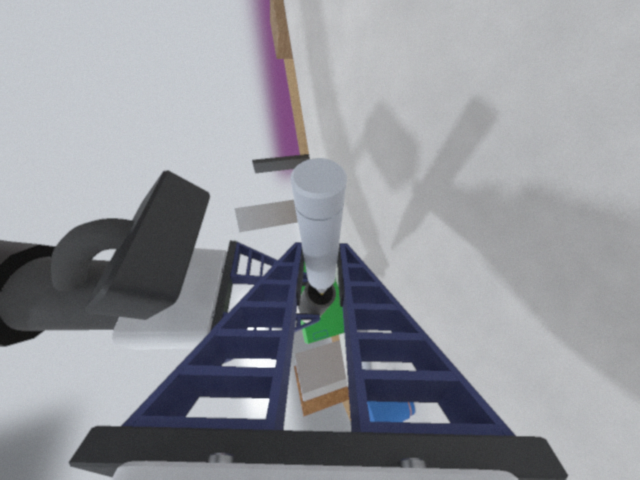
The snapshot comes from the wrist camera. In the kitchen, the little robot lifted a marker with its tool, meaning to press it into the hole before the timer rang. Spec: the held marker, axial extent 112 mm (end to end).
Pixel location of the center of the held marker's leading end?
(321,293)

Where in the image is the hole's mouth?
(320,291)

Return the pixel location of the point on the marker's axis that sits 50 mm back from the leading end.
(321,265)

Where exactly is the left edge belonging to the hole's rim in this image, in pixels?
(307,290)

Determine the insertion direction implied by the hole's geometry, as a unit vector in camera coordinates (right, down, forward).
[-0.23, 0.54, 0.81]

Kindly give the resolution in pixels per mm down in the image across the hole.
1.2

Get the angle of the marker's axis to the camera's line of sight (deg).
17°

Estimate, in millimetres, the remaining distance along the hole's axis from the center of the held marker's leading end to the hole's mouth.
13.7 mm

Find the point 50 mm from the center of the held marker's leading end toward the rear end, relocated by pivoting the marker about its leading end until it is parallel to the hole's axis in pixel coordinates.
(343,262)

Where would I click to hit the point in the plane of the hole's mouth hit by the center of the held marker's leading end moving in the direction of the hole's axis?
(317,299)

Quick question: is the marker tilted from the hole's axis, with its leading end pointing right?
yes

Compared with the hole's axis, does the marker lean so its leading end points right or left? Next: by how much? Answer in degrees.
right, 14°

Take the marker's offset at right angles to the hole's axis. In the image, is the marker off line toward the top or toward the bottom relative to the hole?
Toward the bottom

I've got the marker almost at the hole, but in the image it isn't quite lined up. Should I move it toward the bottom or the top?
top

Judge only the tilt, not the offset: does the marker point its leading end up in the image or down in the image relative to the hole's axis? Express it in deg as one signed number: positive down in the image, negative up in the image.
-3

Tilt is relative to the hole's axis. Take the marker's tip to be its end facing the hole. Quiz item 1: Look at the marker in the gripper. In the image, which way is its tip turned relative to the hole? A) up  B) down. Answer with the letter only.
A
